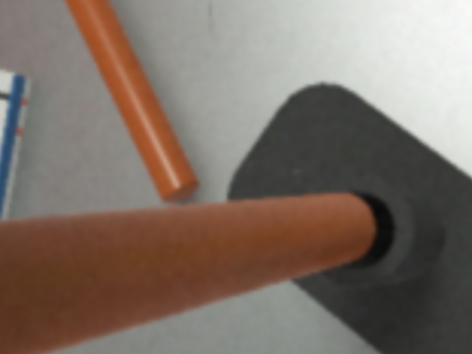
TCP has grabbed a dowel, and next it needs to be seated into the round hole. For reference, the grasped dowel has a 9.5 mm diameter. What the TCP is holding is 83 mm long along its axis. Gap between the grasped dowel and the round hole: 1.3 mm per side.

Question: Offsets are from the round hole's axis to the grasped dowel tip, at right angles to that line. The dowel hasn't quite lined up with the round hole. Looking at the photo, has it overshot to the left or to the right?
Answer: It has overshot to the right.
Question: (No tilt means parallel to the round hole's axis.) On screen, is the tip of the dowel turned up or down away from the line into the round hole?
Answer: up
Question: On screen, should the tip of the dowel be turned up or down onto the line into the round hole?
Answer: down
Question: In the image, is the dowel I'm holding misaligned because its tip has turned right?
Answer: Yes
